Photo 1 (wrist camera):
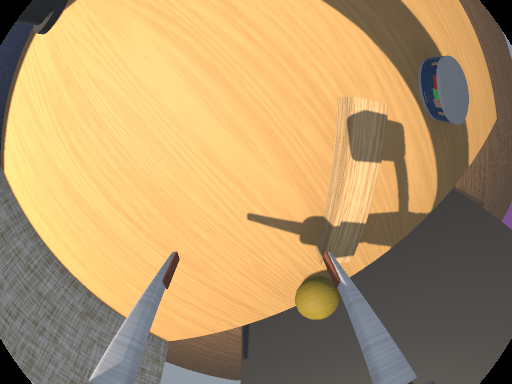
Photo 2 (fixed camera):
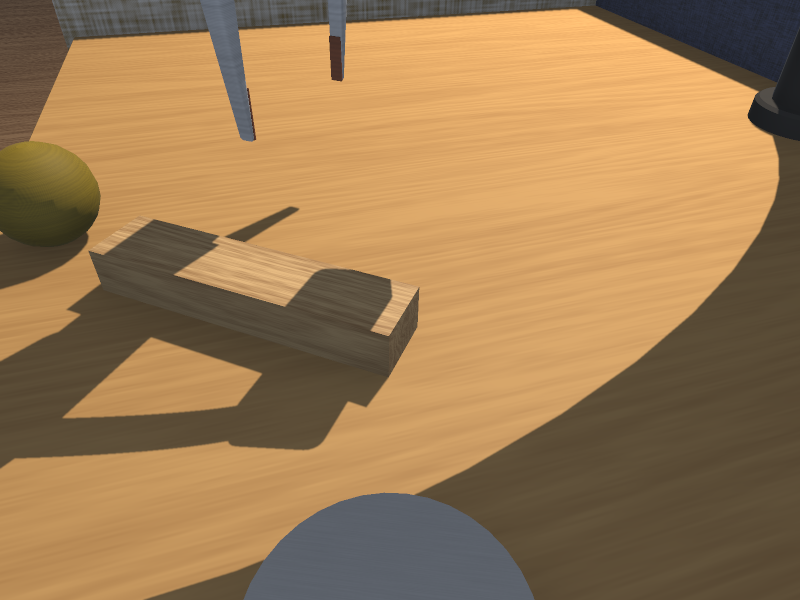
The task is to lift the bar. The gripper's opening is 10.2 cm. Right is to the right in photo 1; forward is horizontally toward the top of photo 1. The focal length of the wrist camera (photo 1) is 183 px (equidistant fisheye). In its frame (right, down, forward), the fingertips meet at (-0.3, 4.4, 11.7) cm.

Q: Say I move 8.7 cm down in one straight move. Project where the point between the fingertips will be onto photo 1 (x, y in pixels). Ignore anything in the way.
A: (251, 200)

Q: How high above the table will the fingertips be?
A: -1.2 cm

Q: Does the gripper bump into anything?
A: Yes

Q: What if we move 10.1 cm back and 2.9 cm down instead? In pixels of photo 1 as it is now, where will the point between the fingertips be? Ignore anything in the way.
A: (252, 301)

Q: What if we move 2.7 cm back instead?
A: (251, 282)
